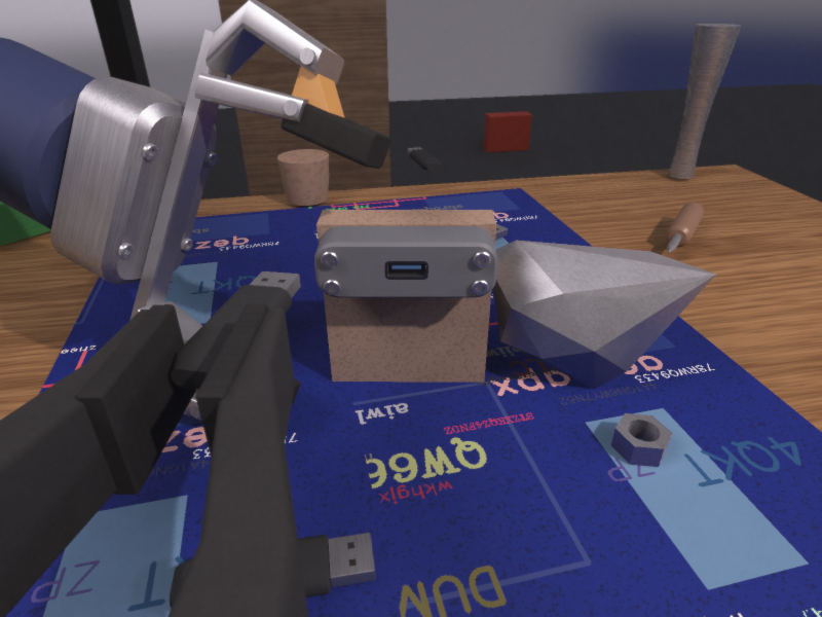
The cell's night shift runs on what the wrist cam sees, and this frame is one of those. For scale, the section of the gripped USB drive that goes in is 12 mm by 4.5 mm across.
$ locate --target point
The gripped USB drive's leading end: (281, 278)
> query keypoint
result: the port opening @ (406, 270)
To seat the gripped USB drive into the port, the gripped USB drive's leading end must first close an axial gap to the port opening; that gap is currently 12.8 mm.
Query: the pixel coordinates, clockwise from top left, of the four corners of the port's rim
(387, 263), (425, 263), (425, 277), (387, 277)

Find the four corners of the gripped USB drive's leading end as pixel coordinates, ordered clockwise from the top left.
(262, 270), (299, 273), (301, 286), (264, 284)

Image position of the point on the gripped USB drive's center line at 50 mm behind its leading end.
(198, 374)

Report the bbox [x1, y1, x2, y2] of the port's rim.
[387, 263, 425, 277]

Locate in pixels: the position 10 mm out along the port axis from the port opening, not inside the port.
(405, 285)

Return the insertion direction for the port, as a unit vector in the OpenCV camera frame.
[0.01, -0.52, 0.86]

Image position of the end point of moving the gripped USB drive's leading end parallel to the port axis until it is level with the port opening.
(289, 260)

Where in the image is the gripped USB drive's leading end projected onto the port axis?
(405, 289)

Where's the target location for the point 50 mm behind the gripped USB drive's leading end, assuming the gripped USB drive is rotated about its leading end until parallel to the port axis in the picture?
(235, 382)

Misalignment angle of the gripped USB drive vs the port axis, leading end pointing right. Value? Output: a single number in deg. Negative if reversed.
10

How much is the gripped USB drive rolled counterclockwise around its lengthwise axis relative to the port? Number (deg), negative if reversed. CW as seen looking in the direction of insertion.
0
